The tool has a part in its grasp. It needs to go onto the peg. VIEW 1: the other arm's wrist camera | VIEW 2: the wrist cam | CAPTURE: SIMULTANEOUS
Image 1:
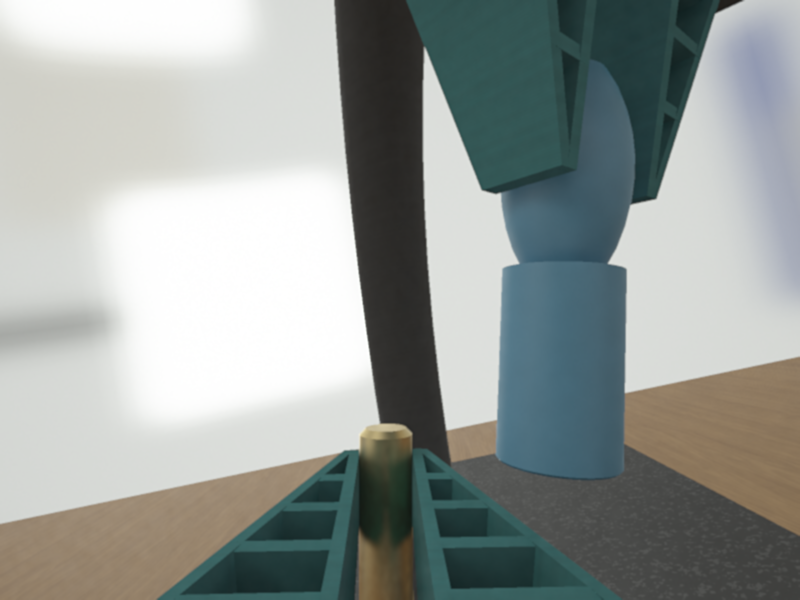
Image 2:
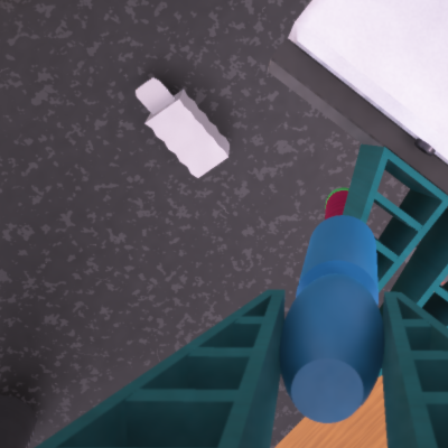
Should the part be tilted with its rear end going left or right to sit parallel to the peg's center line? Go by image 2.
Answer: Right
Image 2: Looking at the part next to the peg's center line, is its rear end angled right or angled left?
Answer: Left
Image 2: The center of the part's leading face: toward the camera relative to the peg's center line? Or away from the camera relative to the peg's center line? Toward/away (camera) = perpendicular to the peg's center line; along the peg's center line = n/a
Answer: Toward
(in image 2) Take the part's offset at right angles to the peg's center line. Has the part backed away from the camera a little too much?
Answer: No
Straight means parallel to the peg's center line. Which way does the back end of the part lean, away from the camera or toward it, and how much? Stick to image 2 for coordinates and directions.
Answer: Toward the camera, 2 degrees.
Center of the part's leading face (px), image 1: [557, 462]
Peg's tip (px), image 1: [385, 427]
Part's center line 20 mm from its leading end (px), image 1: [561, 289]
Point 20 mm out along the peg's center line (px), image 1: [385, 306]
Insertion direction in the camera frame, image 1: [0.01, 1.00, -0.07]
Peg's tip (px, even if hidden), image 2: [342, 379]
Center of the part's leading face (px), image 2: [342, 246]
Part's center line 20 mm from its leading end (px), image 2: [337, 292]
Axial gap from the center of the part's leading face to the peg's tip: 0.5 mm
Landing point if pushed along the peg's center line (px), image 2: [342, 245]
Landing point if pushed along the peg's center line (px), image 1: [557, 467]
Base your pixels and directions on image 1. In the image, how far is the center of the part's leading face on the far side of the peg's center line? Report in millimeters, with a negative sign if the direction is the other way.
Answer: -22.0
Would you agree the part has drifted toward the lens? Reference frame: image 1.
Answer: Yes
